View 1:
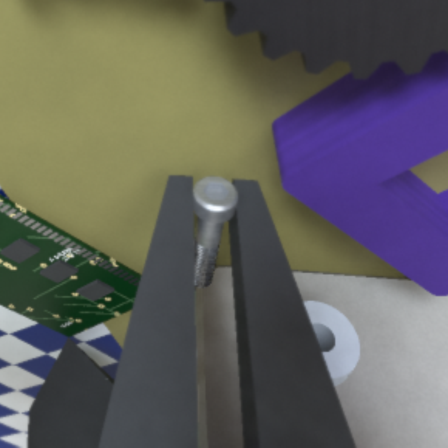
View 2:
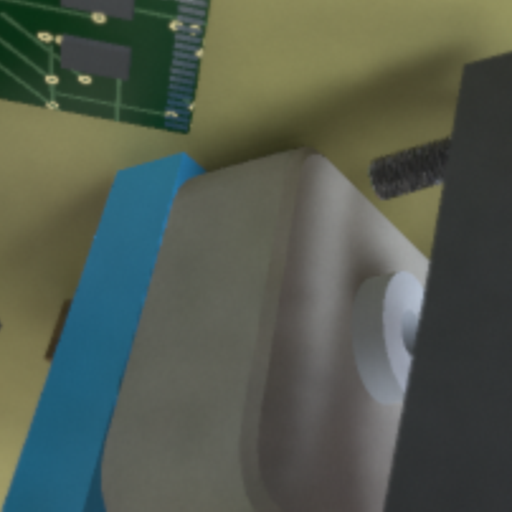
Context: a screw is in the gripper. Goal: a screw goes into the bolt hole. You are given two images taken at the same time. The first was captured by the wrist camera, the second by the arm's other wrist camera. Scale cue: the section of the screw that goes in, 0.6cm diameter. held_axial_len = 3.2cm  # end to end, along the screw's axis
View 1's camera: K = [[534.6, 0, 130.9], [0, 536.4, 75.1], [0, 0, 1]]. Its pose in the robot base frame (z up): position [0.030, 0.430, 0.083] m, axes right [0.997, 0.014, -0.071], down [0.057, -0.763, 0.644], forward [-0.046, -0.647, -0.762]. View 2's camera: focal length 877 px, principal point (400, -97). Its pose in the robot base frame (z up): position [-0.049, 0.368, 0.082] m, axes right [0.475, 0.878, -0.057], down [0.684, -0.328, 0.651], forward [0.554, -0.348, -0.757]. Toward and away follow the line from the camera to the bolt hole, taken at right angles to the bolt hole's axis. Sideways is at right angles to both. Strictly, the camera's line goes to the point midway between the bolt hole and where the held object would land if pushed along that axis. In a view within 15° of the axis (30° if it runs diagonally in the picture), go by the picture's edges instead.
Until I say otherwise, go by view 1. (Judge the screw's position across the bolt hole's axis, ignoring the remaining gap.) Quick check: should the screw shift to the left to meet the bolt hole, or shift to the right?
It should shift to the right.
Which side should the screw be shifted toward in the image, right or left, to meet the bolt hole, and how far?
Right, 30 mm
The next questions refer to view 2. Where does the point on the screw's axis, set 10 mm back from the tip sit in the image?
(442, 160)
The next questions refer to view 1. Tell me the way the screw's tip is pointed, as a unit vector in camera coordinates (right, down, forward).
[-0.02, 0.80, 0.60]
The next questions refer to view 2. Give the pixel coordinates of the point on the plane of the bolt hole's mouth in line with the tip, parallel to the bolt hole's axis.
(317, 195)
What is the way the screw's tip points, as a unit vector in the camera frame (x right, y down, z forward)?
[-0.88, 0.36, 0.30]
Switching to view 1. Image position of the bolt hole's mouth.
(320, 337)
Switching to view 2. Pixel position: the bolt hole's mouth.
(411, 333)
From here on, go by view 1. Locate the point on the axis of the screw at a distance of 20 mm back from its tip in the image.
(209, 226)
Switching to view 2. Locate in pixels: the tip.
(378, 179)
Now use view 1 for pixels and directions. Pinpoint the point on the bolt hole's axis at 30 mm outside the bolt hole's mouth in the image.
(356, 272)
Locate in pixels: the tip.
(200, 277)
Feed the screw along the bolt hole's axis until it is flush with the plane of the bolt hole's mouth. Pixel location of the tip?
(196, 298)
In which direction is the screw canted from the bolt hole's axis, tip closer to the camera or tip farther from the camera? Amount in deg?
3° closer
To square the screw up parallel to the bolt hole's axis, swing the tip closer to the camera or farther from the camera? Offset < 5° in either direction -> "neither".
neither
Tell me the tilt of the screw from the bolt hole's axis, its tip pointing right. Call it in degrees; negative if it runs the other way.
1
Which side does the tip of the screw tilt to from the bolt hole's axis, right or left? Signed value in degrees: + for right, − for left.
1
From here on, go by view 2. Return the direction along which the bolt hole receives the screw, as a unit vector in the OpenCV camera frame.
[-0.88, 0.33, 0.35]
